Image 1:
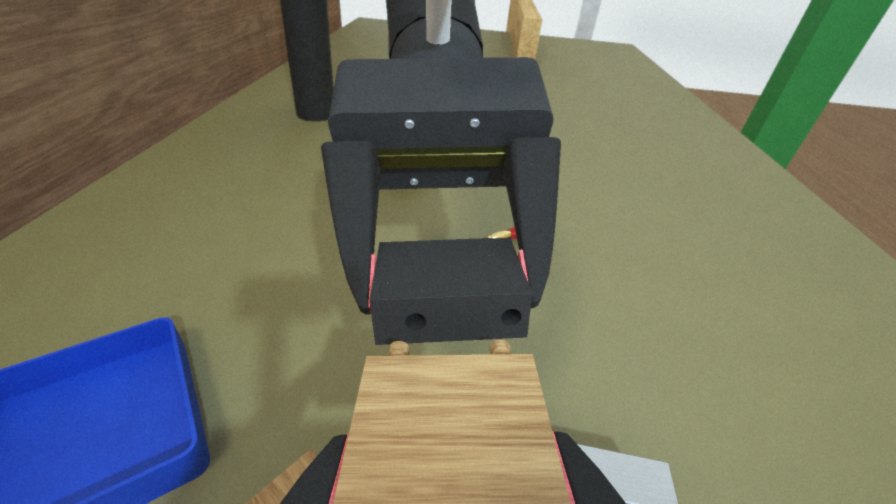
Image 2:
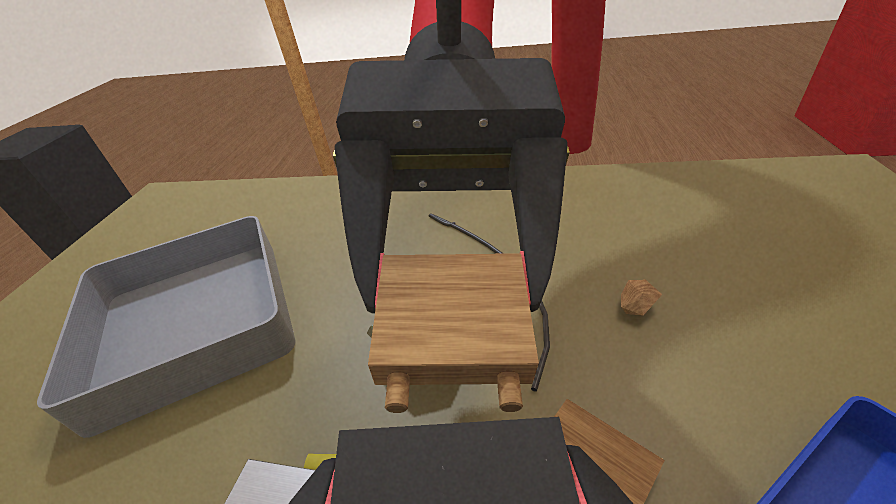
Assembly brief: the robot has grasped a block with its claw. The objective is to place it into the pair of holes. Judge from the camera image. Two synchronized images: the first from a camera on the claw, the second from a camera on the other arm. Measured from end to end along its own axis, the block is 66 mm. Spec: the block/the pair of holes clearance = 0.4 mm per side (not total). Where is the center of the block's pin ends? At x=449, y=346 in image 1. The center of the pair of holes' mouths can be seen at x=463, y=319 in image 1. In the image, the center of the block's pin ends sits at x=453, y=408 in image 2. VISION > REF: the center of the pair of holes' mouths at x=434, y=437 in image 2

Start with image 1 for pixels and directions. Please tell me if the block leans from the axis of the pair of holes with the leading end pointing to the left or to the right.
right
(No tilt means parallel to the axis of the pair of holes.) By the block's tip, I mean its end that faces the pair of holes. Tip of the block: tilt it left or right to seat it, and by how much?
Left by 3.0°
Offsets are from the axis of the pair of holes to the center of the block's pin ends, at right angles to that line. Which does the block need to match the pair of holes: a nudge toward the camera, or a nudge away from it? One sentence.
It needs a nudge toward the camera.
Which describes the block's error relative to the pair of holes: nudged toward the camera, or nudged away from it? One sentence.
It's nudged away from the camera.
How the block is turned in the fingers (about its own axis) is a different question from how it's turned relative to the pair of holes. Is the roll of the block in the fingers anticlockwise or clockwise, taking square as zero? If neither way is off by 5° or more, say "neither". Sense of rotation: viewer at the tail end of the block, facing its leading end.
neither
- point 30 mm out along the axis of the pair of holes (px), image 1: x=471, y=373
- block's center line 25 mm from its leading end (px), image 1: x=450, y=396
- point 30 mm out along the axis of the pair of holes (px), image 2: x=432, y=354
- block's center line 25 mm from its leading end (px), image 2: x=452, y=345
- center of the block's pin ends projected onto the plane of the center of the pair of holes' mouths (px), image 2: x=455, y=441
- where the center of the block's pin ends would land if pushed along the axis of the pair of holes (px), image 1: x=447, y=329
